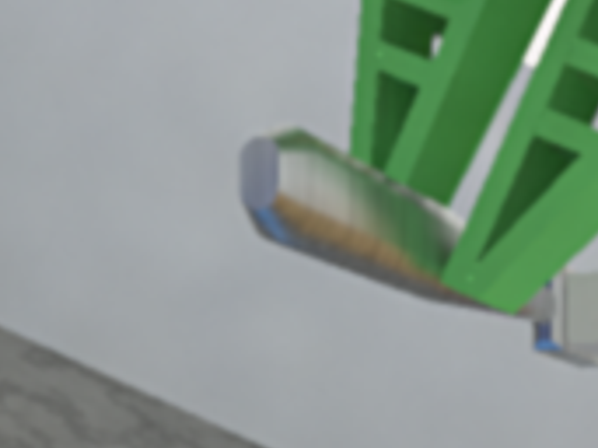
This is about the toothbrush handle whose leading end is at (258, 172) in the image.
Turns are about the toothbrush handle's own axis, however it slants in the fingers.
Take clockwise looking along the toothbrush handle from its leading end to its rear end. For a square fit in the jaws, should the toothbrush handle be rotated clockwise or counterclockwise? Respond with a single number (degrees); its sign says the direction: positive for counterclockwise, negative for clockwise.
-27.2

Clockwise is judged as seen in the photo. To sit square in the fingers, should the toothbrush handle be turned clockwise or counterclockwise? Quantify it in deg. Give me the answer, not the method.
27.2° clockwise
